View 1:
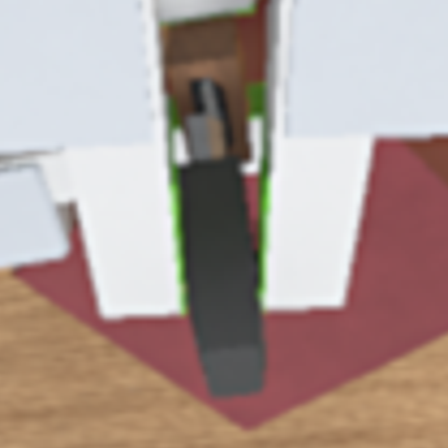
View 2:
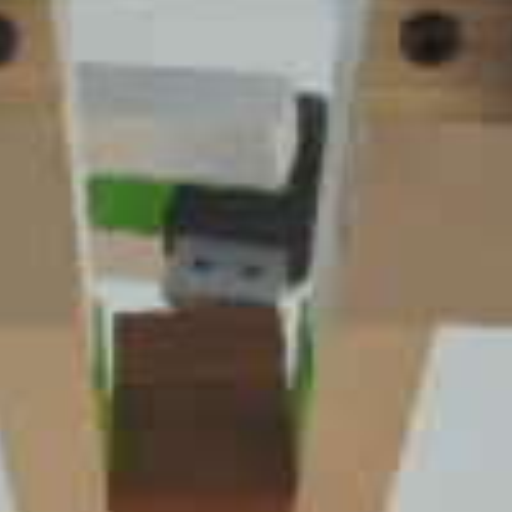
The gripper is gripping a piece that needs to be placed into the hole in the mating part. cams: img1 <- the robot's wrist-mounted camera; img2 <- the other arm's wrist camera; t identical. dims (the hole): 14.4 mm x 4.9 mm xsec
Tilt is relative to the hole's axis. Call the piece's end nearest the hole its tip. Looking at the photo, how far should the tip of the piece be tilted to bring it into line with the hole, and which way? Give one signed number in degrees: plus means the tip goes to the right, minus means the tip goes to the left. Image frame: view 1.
3°

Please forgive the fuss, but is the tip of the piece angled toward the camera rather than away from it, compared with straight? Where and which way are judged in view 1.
Yes

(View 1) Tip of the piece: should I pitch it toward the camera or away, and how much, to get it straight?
Away, 14°

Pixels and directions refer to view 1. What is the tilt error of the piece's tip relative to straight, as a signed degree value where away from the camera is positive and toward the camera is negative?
-14°

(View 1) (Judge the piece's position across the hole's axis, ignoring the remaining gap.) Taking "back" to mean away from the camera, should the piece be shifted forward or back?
forward

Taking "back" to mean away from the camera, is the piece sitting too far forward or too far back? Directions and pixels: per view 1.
too far back

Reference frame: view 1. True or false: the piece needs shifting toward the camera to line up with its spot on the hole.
True
